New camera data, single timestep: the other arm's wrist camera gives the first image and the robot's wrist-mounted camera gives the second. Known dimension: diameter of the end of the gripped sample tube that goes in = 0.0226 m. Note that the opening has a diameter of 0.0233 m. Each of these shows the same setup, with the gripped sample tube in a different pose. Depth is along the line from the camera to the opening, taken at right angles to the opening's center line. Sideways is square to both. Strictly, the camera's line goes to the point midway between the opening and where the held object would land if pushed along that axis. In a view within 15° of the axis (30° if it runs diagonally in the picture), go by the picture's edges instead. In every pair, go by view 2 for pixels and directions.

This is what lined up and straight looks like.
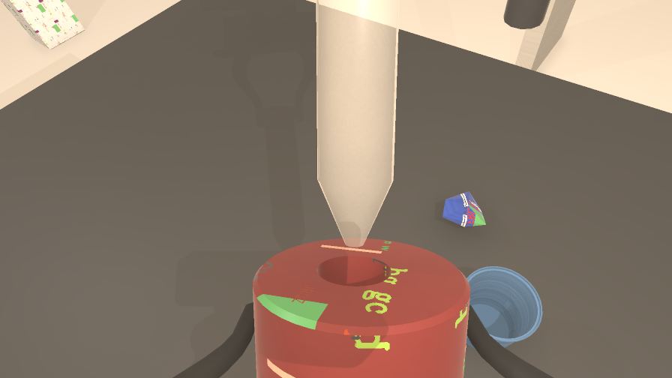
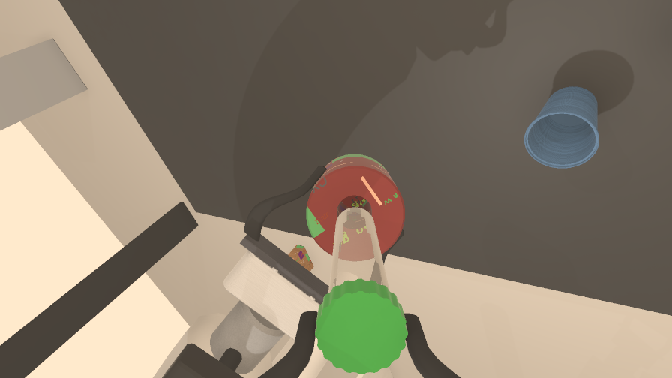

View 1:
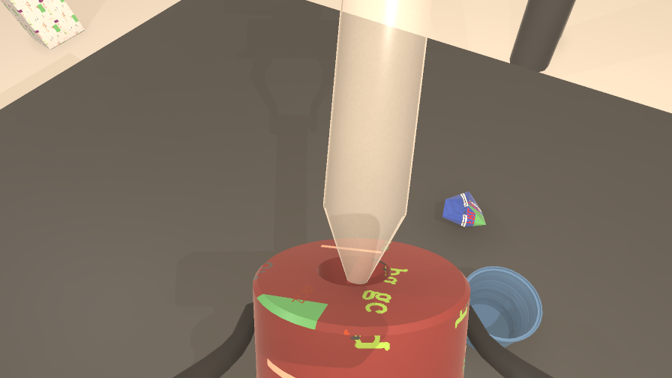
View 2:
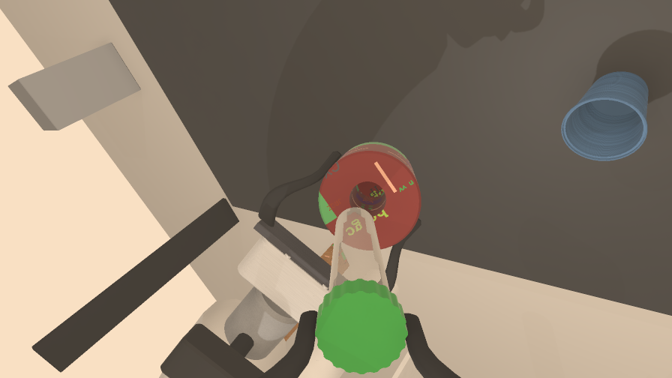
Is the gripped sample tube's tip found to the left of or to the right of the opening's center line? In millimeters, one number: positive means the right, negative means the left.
-4.8

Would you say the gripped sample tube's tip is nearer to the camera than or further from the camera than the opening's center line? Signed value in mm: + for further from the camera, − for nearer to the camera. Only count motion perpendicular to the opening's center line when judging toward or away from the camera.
12.3

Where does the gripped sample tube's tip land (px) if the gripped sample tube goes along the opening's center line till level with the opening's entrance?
(355, 215)

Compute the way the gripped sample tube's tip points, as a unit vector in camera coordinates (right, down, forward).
[0.03, -0.21, 0.98]

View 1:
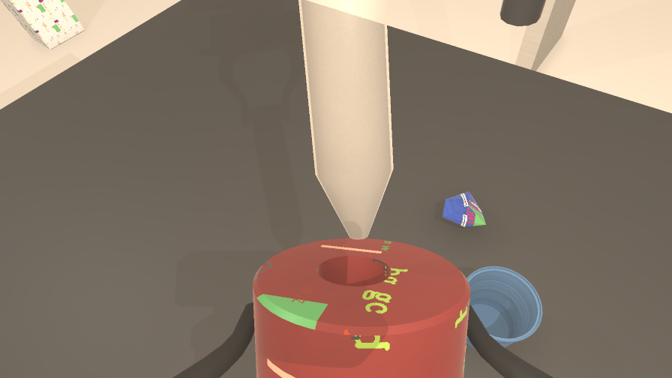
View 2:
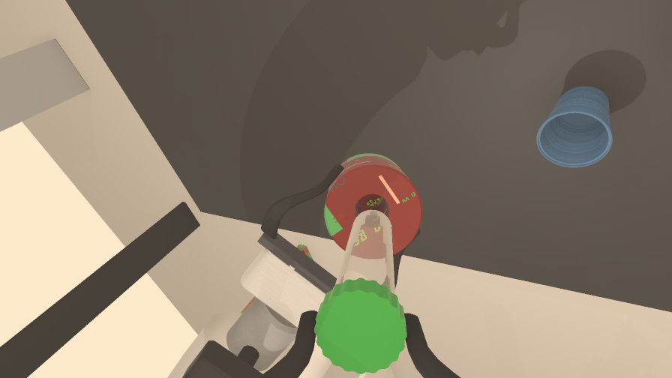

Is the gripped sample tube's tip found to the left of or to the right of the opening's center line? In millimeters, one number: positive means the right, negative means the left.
-0.6

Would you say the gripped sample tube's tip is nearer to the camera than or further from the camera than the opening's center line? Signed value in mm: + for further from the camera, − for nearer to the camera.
2.0

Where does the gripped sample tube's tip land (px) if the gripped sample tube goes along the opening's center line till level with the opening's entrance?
(372, 214)

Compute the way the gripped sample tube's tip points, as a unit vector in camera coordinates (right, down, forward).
[0.13, -0.19, 0.97]

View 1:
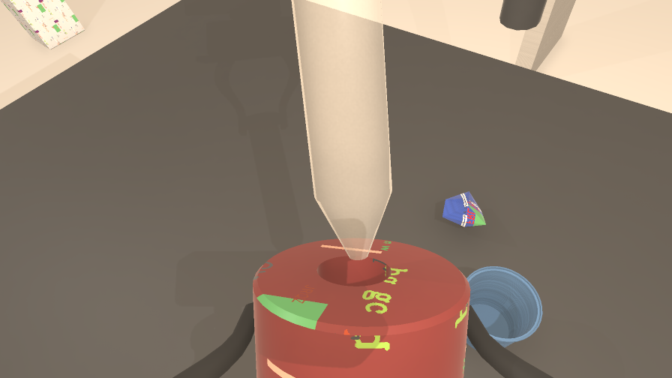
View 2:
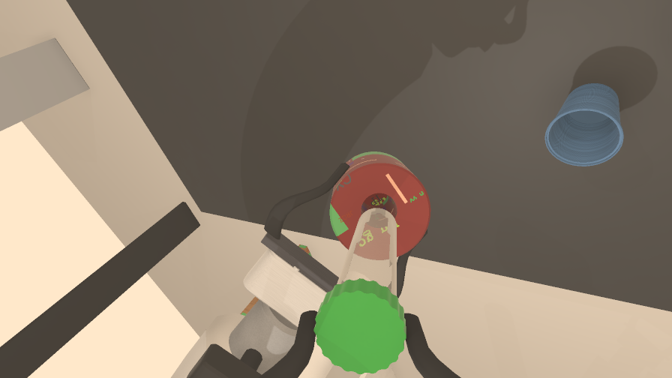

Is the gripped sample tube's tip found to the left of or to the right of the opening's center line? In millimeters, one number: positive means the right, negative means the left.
-1.3

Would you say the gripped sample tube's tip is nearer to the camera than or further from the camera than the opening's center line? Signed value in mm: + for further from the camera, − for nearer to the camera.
2.4

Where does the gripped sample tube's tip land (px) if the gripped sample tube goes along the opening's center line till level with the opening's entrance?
(378, 214)

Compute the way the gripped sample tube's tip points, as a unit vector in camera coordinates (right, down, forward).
[0.16, -0.21, 0.97]

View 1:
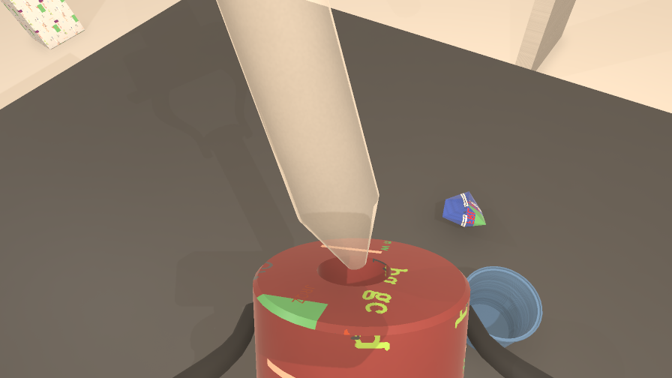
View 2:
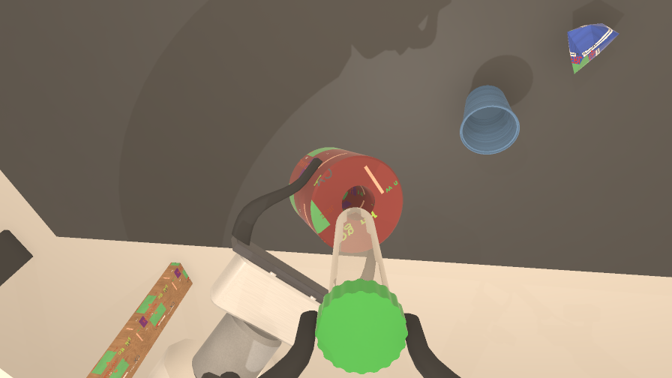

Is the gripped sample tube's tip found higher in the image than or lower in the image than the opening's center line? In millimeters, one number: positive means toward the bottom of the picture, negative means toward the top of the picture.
8.6

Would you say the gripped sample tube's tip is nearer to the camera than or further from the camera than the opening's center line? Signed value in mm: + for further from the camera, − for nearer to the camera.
-0.3

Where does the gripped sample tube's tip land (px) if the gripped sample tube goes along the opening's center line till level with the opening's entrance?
(351, 214)

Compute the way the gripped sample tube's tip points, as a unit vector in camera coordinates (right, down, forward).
[0.03, -0.21, 0.98]
